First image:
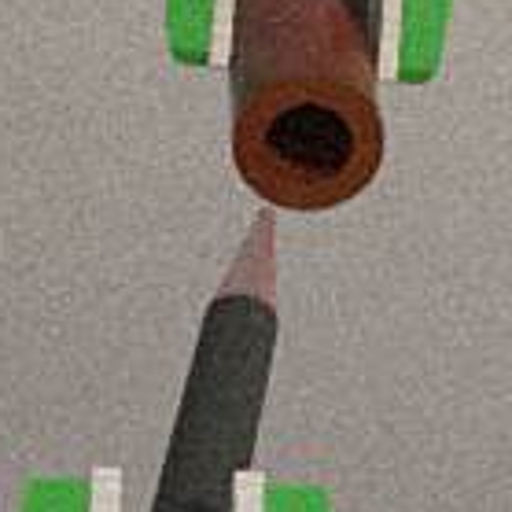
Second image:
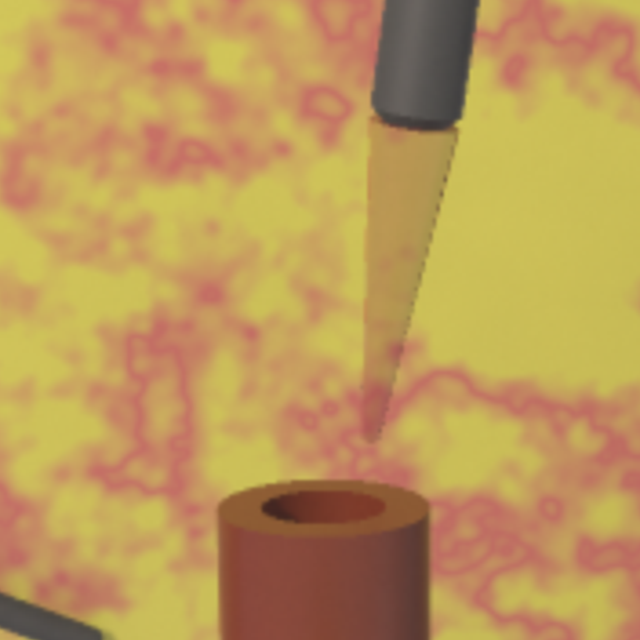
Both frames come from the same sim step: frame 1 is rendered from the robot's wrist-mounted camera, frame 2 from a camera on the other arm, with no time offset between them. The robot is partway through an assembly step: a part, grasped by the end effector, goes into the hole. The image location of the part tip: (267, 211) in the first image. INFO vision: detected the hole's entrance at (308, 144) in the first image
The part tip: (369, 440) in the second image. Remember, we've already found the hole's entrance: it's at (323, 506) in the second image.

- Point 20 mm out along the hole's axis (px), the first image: (319, 242)
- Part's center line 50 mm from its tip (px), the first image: (207, 464)
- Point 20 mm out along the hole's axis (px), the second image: (320, 242)
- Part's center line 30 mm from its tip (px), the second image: (423, 58)
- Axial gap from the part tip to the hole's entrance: 3.5 mm
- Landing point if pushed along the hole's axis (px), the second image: (370, 483)
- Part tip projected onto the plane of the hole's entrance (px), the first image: (266, 195)

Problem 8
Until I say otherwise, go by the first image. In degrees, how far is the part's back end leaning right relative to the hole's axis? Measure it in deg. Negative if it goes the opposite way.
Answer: -7

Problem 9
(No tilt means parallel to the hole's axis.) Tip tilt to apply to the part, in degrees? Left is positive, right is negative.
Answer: +7°

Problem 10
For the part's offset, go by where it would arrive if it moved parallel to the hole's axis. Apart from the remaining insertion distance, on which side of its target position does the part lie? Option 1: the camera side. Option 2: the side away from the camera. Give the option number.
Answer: 2

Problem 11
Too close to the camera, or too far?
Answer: Too far.

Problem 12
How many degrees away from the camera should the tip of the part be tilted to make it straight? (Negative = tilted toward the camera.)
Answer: -6°

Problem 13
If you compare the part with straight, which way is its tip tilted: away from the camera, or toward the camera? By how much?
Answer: Away from the camera, 6 degrees
